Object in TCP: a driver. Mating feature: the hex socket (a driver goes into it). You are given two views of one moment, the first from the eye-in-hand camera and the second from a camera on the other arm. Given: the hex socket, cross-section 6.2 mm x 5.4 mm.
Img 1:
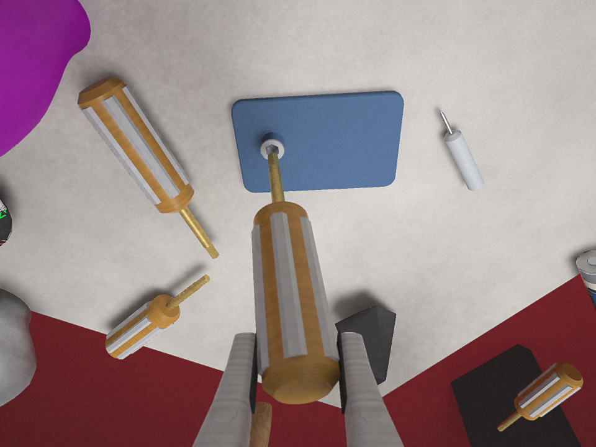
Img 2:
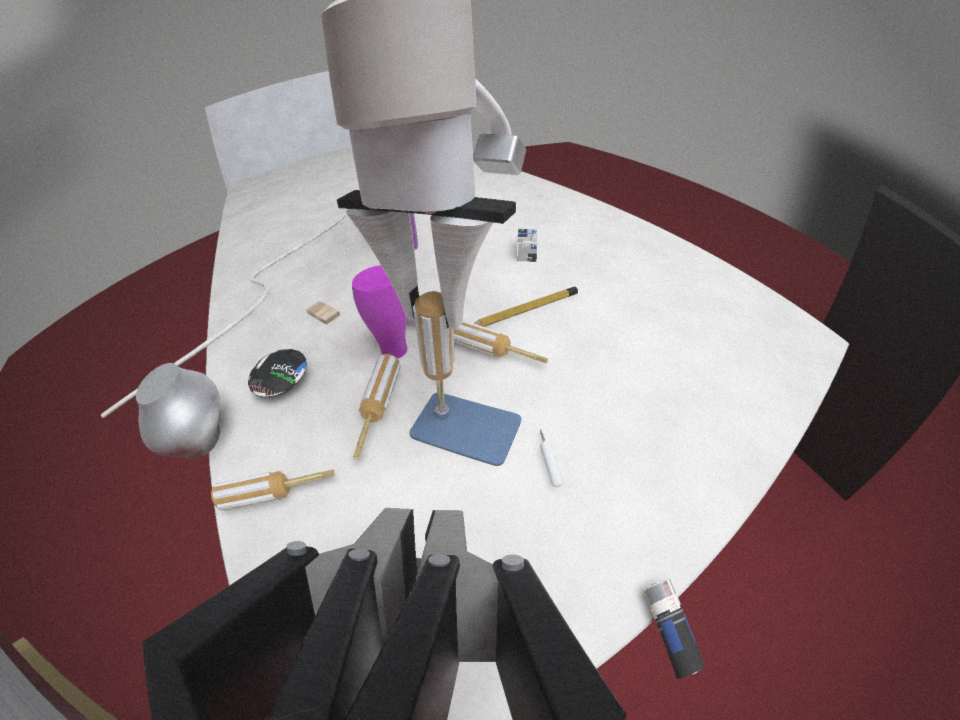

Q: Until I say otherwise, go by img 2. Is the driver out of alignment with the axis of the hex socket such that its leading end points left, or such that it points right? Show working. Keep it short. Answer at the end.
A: Leading end at [441, 402]
50 mm back along its center line: [437, 363]
If it were straight, that would be at [433, 357]
The difference has a component of 3.2 px right
At about 1.41 px/mm, that's 3.2 / 1.41 = 2.3 mm
Its rear end leans asin(2.3 / 50) = 3° that way, so its leading end points left
So: left

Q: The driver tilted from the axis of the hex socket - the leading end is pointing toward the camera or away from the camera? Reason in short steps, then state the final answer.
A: Leading end at [441, 402]
50 mm back along its center line: [437, 363]
If it were straight, that would be at [433, 357]
The difference has a component of 6.6 px toward the camera
At about 0.95 px/mm, that's 6.6 / 0.95 = 6.9 mm
Its rear end leans asin(6.9 / 50) = 8° that way, so its leading end points away from the camera
So: away
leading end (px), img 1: [272, 156]
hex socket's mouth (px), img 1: [272, 150]
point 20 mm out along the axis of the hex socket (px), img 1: [270, 172]
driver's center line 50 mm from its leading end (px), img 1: [282, 232]
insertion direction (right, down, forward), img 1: [0.00, -0.63, 0.78]
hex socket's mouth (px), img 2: [441, 408]
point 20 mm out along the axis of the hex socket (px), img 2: [438, 392]
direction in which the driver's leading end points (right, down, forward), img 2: [-0.03, 0.64, 0.77]
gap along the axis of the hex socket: 6.7 mm
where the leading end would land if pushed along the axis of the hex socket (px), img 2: [442, 408]
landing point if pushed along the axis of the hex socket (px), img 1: [273, 149]

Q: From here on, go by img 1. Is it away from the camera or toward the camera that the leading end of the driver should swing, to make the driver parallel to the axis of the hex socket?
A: away
